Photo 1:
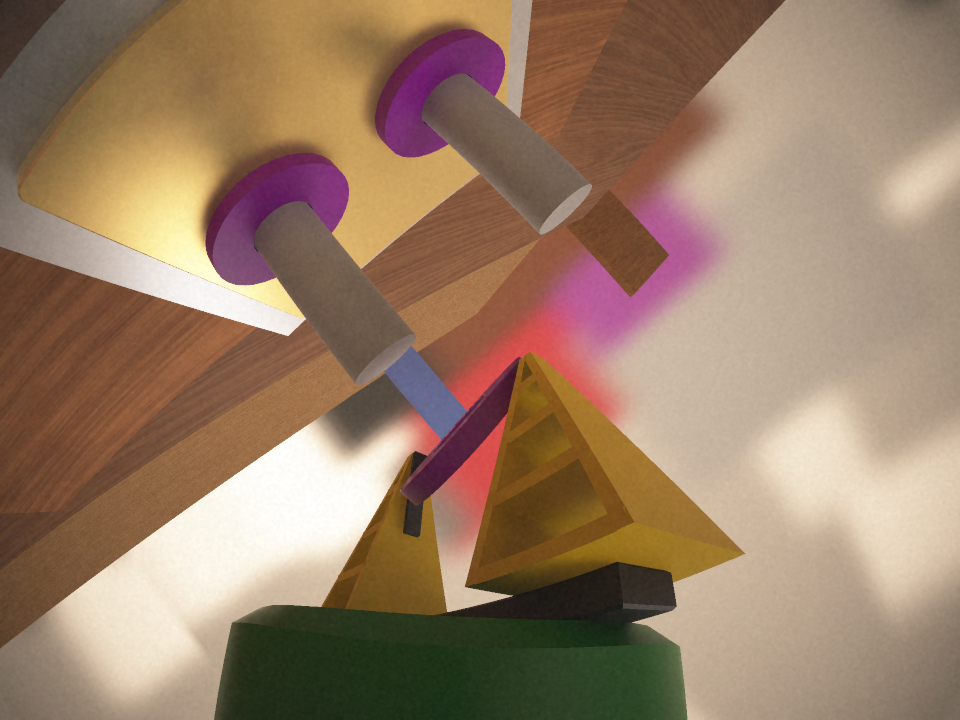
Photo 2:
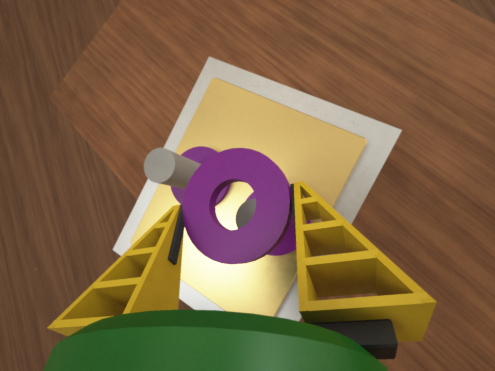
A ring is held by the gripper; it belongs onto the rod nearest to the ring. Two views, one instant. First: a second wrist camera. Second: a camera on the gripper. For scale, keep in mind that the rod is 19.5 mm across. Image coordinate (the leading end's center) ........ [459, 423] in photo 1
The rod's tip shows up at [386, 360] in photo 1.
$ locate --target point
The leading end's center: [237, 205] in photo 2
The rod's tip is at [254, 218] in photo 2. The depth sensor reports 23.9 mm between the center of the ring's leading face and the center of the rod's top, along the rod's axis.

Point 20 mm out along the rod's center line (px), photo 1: [437, 421]
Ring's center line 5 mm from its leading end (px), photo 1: [473, 436]
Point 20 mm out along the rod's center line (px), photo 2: [242, 218]
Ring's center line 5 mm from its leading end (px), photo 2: [232, 204]
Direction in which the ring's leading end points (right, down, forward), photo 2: [0.39, 0.19, 0.90]
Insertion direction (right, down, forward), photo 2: [0.29, 0.10, 0.95]
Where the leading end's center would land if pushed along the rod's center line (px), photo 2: [252, 208]
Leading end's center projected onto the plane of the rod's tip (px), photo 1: [399, 352]

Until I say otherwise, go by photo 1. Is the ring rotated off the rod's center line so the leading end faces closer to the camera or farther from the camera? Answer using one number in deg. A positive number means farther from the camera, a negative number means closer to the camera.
-1.0

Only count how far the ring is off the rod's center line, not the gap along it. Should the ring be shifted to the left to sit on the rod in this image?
Yes

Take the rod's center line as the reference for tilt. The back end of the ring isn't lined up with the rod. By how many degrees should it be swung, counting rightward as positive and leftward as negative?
-7.8°

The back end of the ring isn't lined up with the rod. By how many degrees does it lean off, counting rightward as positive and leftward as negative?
+7.8°

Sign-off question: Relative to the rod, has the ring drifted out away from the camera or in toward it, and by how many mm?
Out away from the camera, 3.5 mm

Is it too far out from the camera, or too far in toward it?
Too far out from the camera, 3.5 mm.

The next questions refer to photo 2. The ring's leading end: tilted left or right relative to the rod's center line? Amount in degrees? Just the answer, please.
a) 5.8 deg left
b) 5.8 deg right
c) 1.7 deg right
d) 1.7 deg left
b
